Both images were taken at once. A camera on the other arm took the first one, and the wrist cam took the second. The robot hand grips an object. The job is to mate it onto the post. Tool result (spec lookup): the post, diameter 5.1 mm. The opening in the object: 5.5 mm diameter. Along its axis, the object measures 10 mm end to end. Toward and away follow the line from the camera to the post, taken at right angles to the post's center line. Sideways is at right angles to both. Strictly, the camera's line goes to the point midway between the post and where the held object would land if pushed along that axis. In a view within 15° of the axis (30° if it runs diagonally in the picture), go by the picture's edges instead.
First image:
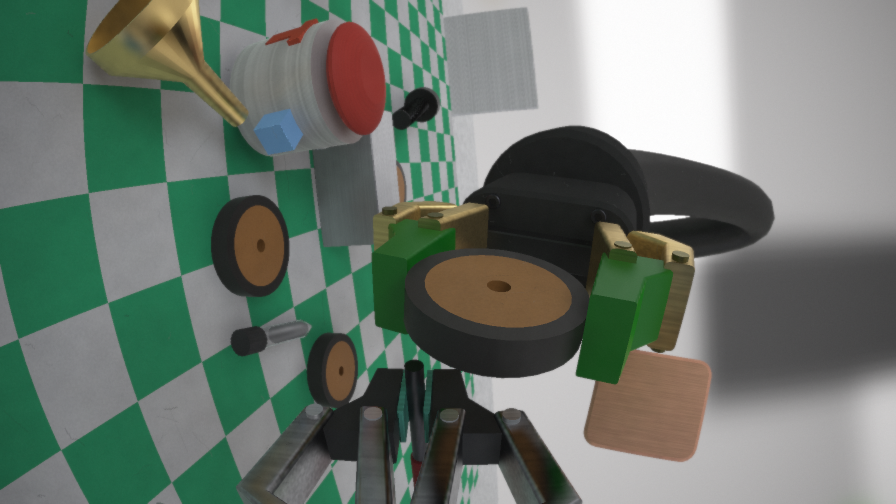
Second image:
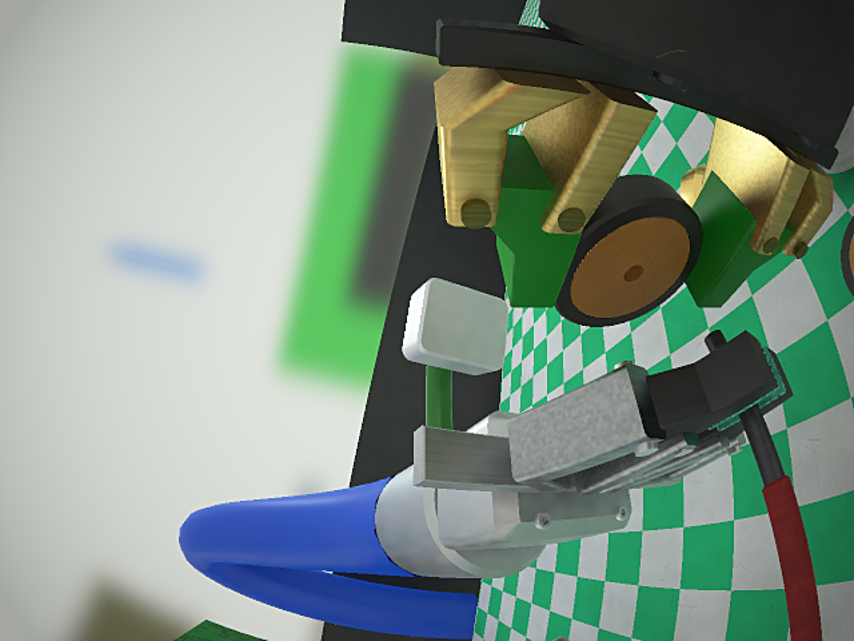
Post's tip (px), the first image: [413, 365]
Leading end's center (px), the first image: [493, 322]
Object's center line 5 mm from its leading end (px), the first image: [496, 304]
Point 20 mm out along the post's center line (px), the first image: [409, 299]
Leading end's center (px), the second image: [633, 273]
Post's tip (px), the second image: [712, 336]
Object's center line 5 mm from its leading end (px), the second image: [624, 258]
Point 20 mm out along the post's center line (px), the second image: [678, 278]
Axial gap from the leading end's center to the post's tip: 15.9 mm
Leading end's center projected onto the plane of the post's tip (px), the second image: [662, 326]
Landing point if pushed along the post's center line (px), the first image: [490, 374]
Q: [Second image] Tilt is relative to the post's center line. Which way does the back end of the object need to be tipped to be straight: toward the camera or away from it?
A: The back end needs to be tipped away from the camera.
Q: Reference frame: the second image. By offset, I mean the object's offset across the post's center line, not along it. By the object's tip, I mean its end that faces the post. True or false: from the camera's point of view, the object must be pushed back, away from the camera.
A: True
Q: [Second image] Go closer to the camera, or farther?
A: Farther.
